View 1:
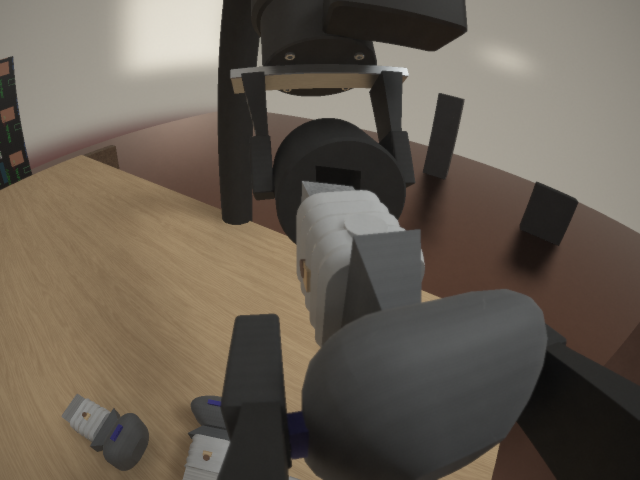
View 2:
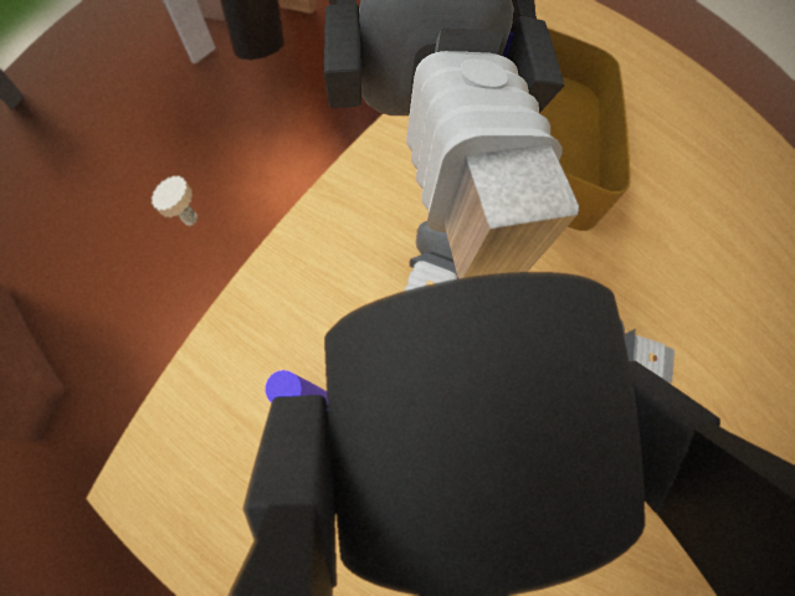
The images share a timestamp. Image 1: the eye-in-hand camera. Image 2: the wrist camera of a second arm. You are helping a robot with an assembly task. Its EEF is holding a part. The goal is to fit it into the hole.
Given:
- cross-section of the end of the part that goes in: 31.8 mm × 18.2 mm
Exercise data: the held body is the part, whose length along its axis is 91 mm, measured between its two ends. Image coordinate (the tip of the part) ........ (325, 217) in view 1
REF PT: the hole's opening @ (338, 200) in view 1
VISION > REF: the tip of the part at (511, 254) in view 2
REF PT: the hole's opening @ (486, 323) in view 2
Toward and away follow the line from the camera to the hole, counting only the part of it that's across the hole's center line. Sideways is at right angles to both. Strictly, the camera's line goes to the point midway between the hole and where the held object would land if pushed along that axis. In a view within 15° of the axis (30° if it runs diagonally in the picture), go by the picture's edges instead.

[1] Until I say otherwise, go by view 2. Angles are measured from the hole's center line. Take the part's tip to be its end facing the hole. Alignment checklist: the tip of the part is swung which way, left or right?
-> right
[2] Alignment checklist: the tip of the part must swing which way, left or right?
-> left
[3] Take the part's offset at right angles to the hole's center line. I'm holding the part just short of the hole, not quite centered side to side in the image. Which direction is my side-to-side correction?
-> Leftward.
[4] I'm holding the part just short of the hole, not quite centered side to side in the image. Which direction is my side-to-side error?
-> Rightward.
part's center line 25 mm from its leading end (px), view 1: (345, 257)
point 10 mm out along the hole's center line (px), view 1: (343, 212)
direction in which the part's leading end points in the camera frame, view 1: [-0.21, -0.58, 0.79]
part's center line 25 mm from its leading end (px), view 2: (480, 162)
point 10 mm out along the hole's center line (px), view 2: (478, 276)
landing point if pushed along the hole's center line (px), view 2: (525, 320)
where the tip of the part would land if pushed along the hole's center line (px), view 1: (318, 200)
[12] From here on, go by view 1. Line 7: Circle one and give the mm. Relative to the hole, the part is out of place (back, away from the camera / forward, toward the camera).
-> Forward, toward the camera, 3.8 mm
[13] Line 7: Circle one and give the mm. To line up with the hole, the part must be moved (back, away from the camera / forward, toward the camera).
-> Back, away from the camera, 3.8 mm
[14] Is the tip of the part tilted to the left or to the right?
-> The tip is tilted to the left.
